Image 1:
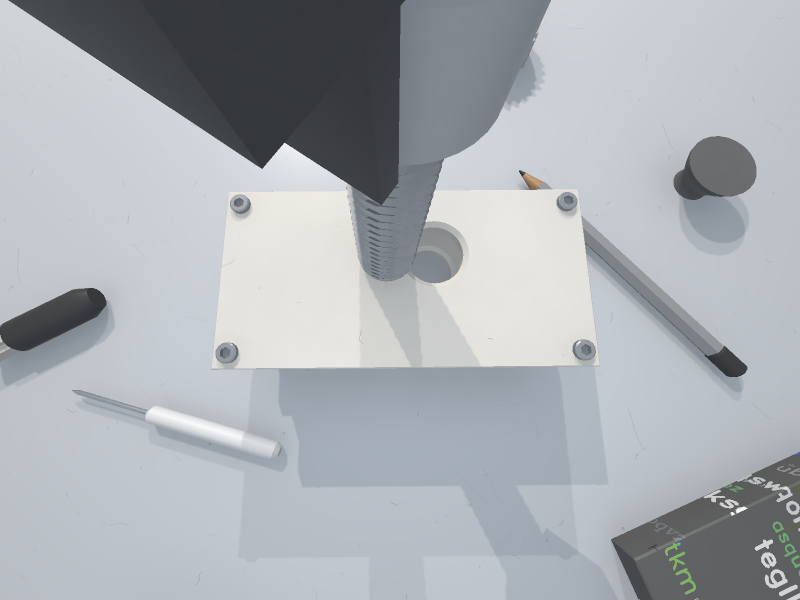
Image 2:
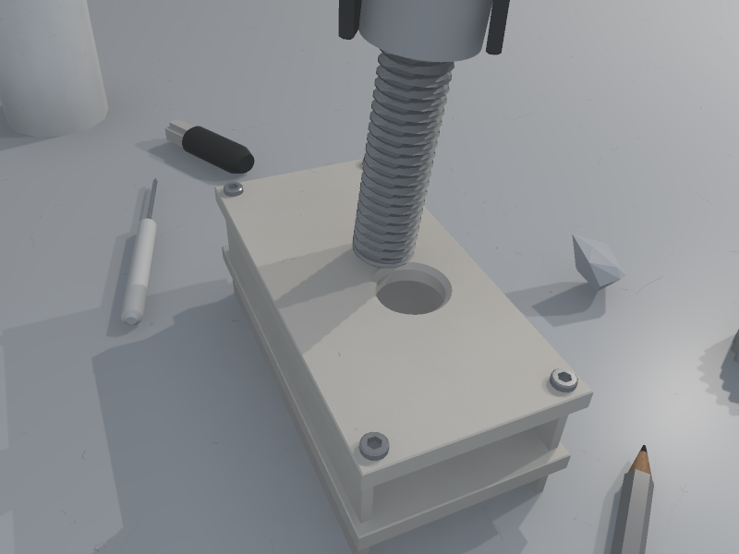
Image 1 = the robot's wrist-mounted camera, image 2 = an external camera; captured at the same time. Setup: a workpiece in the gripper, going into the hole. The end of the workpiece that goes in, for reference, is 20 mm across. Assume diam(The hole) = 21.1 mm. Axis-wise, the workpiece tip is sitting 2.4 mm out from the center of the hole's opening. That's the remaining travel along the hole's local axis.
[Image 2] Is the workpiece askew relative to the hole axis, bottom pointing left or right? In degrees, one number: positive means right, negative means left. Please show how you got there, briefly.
Bottom at (382, 249)
50 mm back along its center line: (408, 101)
If it were straight, that would be at (391, 98)
The difference has a component of 17.3 px right
At about 3.77 px/mm, that's 17.3 / 3.77 = 4.6 mm
Its top leans asin(4.6 / 50) = 5° that way, so its bottom points left
So: -5

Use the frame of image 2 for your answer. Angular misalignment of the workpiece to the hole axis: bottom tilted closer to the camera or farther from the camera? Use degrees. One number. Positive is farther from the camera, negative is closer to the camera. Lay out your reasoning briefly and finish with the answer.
Bottom at (382, 249)
50 mm back along its center line: (408, 101)
If it were straight, that would be at (391, 98)
The difference has a component of 0.9 px closer to the camera
At about 1.61 px/mm, that's 0.9 / 1.61 = 0.6 mm
Its top leans asin(0.6 / 50) = 1° that way, so its bottom points farther from the camera
So: 1

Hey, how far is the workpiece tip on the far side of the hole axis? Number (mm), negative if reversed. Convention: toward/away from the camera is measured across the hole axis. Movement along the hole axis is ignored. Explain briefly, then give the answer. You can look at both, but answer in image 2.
Image 2: bottom at (382, 249), hole at (410, 287)
Image 1: bottom at (386, 255), hole at (434, 253)
Let g be the gap along the axis, d the offset away from image 2's camera, and s the offset to the right in image 2
s ≈ -9.4 mm
In image 2 it looks 10.7 mm out along the axis: 0.77 g + 0.64 d + 0.02 s = 10.7
In image 1 it looks -15.3 mm across the axis (right is positive): -0.99 d + 0.13 s = -15.3
Solving: g = 2.3 mm, d = 14.2 mm
So: 14.2
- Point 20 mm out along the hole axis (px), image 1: (442, 231)
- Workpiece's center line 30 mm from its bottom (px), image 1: (389, 210)
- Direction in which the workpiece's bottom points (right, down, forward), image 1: [-0.05, 0.26, 0.97]
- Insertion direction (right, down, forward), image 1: [0.00, 0.18, 0.98]
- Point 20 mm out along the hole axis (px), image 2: (416, 232)
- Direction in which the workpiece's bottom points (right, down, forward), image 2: [-0.12, 0.76, 0.64]
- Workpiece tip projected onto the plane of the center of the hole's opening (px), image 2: (382, 255)
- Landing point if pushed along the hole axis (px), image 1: (386, 257)

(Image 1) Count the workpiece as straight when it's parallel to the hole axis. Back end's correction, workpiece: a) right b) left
b

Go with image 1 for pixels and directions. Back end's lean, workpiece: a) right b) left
a
